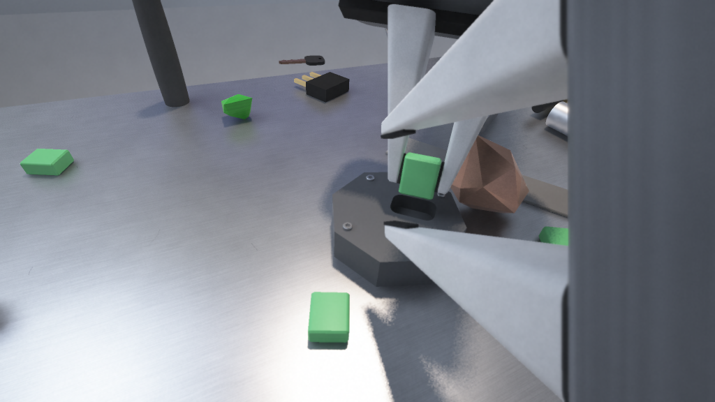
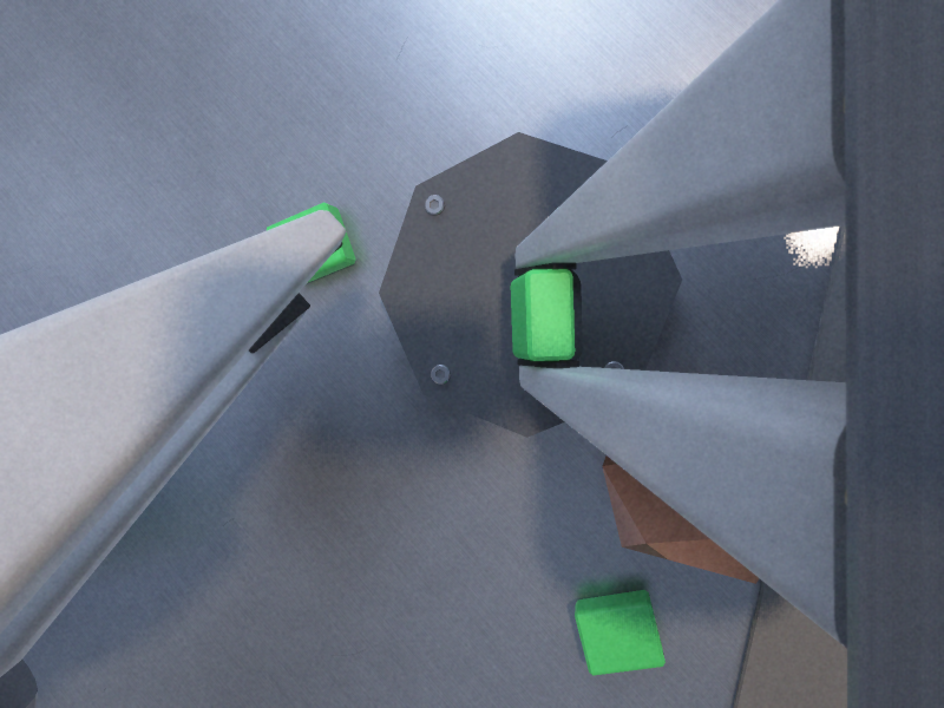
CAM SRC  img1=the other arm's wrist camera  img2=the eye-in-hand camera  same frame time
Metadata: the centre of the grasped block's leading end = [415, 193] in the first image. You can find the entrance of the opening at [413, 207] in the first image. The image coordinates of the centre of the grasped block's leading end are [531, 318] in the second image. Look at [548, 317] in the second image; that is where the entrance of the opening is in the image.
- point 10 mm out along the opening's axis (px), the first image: [416, 194]
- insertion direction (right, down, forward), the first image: [-0.06, 0.75, 0.66]
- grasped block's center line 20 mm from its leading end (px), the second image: [549, 315]
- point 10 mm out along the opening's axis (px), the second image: [544, 317]
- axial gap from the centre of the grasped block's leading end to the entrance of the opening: 13 mm
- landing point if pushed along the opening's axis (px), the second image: [536, 318]
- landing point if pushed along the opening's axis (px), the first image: [412, 210]
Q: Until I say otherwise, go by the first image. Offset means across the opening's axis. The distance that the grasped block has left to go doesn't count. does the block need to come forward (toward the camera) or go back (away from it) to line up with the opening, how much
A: back, 3 mm
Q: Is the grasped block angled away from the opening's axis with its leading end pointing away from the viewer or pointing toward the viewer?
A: toward
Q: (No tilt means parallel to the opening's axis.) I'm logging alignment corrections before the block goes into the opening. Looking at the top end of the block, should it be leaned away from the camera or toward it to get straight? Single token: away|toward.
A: toward
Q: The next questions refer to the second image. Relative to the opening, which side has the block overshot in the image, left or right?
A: Left
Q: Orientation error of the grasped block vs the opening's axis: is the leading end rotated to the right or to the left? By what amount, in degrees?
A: left, 17 degrees
